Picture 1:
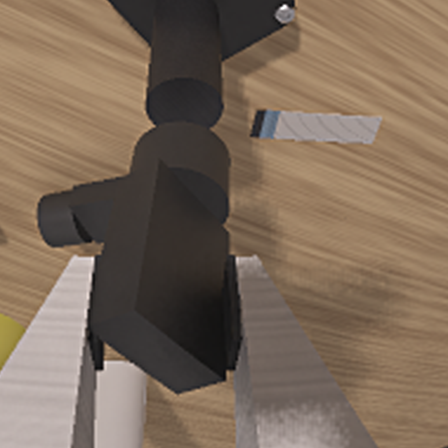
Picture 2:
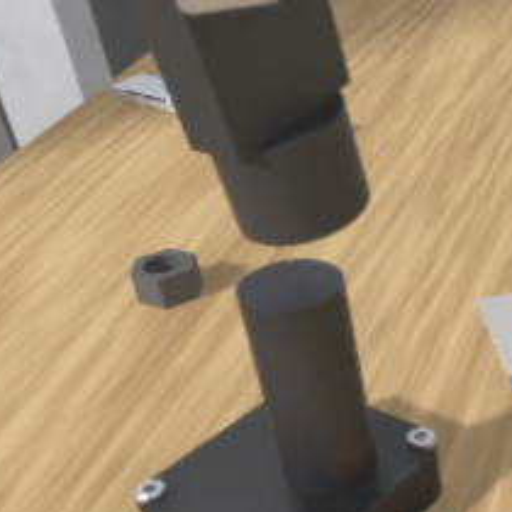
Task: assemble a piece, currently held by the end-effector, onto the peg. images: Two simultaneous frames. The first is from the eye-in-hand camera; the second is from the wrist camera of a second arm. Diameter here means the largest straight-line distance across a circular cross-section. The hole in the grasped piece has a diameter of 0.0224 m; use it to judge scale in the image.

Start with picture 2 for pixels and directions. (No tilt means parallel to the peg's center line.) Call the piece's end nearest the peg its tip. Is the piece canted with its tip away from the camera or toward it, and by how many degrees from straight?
Tip away from the camera, 4°

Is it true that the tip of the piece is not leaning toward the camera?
Yes

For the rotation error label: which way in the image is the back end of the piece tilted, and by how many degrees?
Left, 7°

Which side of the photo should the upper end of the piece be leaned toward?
The right.

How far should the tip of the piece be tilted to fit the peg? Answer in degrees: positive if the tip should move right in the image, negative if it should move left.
-7°

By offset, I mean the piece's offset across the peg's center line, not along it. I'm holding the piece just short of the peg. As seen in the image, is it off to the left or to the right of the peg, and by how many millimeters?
To the right, 6 mm
